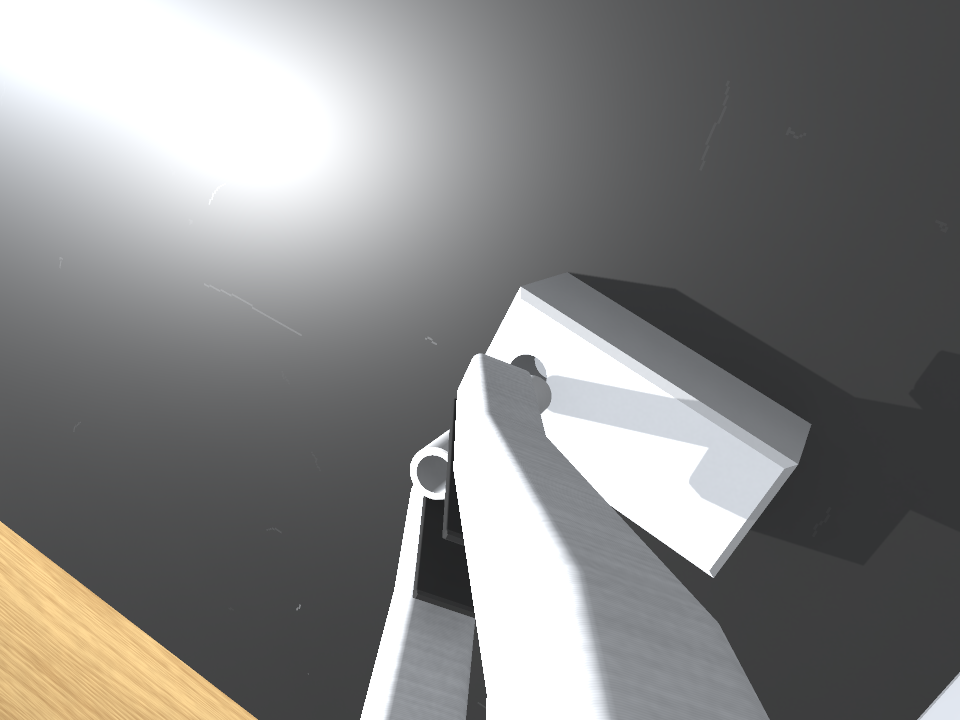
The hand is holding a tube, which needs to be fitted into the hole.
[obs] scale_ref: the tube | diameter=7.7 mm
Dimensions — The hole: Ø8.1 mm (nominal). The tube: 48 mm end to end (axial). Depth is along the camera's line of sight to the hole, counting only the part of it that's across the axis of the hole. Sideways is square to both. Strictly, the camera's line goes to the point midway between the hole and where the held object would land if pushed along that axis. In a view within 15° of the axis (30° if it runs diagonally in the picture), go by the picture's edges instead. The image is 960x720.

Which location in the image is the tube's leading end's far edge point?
(516,404)

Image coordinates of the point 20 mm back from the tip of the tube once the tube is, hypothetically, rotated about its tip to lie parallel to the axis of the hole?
(487,422)

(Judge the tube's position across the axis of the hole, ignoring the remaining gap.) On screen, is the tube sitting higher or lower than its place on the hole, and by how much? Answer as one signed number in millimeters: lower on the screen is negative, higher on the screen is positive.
-3.8 mm

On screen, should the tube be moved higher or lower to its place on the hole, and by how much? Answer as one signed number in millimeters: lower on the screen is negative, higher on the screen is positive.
+3.8 mm

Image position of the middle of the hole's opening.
(527,374)

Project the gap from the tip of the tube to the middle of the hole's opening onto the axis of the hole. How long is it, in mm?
3.8 mm

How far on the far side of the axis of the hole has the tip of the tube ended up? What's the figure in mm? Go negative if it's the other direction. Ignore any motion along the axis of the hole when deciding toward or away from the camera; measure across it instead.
-0.6

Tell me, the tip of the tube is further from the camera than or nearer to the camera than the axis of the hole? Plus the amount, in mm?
Nearer, 0.6 mm

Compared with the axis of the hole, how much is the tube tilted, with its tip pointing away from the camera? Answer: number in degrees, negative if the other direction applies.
5.6

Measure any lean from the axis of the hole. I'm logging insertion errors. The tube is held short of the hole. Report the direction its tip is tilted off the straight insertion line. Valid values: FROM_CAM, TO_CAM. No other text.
FROM_CAM

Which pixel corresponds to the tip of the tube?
(532,394)

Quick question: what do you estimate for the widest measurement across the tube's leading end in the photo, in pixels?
40 px

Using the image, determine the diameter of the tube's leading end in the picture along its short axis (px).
37 px

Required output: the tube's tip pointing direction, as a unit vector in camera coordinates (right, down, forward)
[0.34, -0.19, 0.92]

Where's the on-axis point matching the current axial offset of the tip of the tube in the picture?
(519,379)

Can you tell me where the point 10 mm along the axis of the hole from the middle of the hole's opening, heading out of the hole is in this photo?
(506,386)

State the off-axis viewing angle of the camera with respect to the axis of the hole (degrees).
26.1 degrees

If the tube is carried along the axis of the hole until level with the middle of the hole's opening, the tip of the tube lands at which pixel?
(539,390)

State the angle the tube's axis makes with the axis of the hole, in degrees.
6.2 degrees
